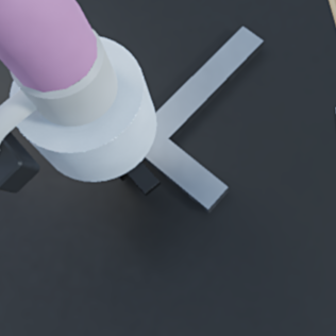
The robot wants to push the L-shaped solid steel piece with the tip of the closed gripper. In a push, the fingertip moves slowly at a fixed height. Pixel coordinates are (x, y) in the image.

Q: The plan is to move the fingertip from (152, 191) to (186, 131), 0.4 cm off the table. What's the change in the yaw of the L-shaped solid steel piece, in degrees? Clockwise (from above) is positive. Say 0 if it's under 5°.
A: 0
